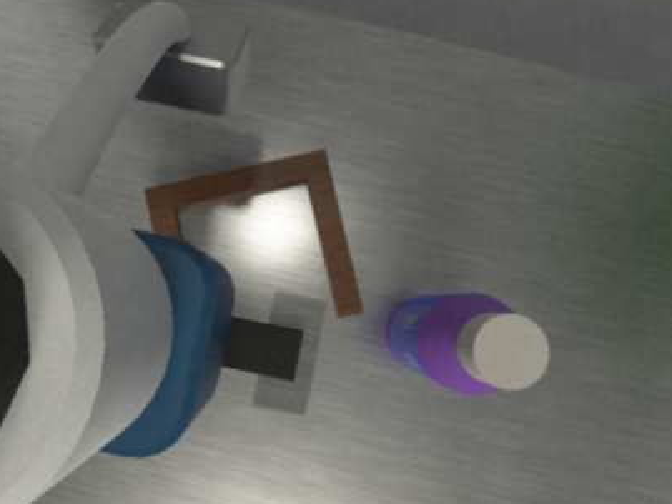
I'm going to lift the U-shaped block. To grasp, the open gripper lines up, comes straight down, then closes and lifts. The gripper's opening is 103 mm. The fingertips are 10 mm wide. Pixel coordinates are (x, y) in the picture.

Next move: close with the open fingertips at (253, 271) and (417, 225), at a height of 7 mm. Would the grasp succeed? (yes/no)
yes
